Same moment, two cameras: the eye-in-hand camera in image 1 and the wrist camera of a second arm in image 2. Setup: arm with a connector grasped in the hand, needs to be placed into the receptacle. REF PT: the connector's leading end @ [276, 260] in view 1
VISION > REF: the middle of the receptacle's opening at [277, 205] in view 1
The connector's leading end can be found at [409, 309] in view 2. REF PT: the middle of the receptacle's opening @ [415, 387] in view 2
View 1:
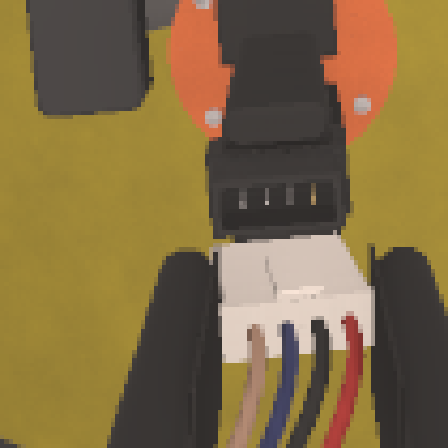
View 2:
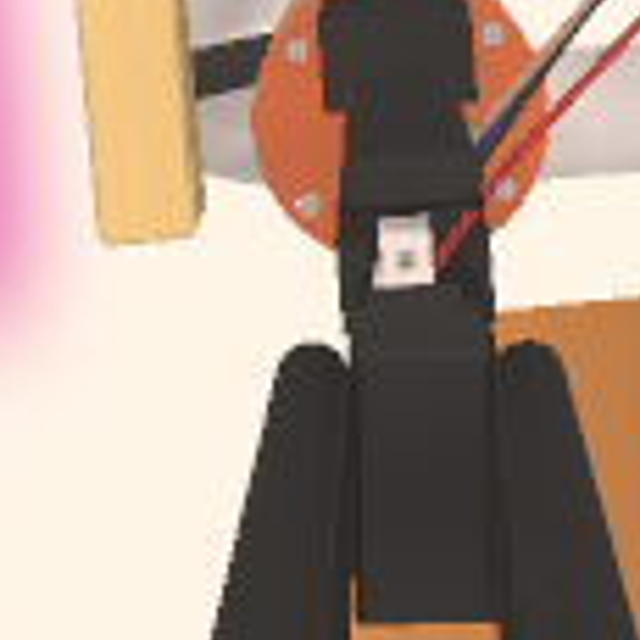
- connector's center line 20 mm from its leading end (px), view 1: [298, 316]
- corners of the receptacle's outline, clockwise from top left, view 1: [218, 189], [333, 180], [337, 221], [221, 230]
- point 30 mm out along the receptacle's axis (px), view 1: [276, 273]
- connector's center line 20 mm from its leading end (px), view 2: [406, 283]
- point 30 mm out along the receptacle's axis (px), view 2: [407, 296]
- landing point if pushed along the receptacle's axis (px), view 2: [416, 387]
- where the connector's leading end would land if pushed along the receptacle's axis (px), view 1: [277, 205]
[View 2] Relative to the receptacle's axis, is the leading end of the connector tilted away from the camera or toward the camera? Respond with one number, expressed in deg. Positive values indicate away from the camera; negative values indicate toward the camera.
-9
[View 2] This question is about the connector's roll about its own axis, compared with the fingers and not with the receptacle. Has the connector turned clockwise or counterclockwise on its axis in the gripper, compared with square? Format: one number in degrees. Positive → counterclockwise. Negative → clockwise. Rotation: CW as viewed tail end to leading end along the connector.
2
